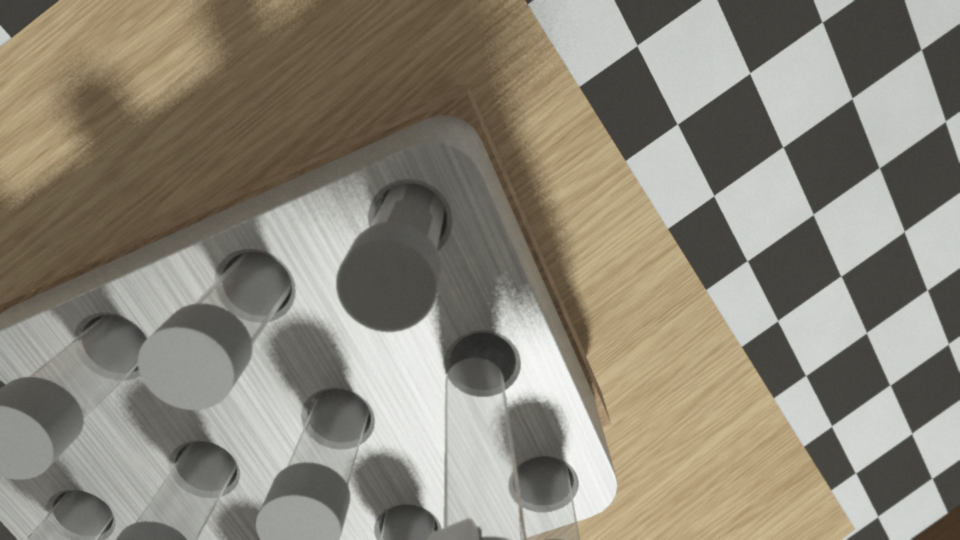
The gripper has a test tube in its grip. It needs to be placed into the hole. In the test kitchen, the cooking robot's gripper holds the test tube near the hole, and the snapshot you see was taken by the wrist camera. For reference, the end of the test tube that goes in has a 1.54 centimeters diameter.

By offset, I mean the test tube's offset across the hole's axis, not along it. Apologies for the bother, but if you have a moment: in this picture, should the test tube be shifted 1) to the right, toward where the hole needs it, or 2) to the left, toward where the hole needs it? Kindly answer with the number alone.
1
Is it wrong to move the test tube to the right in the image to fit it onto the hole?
No
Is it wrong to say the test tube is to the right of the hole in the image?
Yes
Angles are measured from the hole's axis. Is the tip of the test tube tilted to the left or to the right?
The tip is tilted to the left.
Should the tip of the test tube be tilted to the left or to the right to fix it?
The tip should be tilted to the right.
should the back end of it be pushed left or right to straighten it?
left
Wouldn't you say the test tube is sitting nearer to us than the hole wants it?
No
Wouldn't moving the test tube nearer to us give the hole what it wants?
Yes
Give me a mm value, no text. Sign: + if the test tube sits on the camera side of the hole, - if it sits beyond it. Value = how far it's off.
-3
